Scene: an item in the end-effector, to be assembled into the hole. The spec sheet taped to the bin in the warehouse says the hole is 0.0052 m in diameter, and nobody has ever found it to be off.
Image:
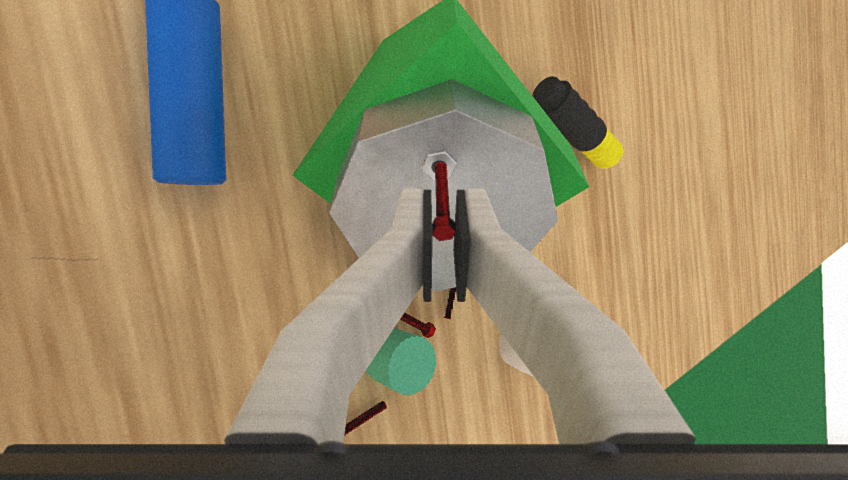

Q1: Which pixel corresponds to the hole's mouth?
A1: (439, 167)

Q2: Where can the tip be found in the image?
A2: (440, 167)

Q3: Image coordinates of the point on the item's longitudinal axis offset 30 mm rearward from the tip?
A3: (443, 228)

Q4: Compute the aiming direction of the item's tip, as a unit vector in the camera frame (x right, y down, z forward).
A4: [0.00, -0.68, 0.73]

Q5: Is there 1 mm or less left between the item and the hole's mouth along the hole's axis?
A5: Yes

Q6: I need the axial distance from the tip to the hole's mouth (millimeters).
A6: 0.2 mm

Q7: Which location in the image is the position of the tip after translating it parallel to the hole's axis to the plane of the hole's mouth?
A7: (440, 166)

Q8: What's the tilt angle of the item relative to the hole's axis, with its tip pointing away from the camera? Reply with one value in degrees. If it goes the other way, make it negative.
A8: 0.3

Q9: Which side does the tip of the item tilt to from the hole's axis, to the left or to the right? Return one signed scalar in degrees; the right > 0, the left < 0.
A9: 0.2
